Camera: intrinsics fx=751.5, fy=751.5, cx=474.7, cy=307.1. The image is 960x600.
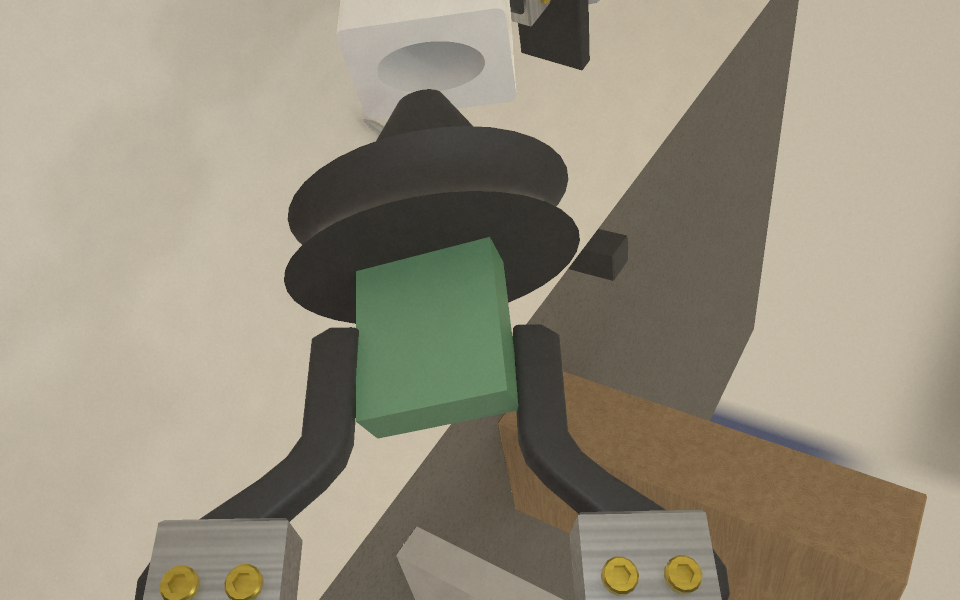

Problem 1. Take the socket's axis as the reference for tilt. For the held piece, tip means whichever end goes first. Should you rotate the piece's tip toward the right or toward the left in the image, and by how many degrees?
Toward the right, 3°
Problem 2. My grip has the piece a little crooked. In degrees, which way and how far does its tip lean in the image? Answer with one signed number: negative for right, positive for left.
3°
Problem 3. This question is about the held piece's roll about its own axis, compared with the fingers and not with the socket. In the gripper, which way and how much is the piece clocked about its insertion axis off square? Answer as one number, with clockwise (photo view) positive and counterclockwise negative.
-18°
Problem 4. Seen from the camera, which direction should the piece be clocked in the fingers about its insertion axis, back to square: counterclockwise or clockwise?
clockwise
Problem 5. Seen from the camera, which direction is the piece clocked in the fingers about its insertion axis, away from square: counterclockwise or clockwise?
counterclockwise
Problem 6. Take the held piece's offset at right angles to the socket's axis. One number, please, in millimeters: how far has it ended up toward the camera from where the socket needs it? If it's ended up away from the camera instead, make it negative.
-0.9 mm
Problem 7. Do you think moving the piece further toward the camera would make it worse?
No
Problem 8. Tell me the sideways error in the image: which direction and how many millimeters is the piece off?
Left, 1.9 mm
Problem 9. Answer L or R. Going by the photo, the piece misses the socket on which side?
L
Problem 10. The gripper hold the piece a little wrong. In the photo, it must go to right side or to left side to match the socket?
Right side
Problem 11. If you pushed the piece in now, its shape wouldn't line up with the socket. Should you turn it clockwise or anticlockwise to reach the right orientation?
Turn it clockwise.
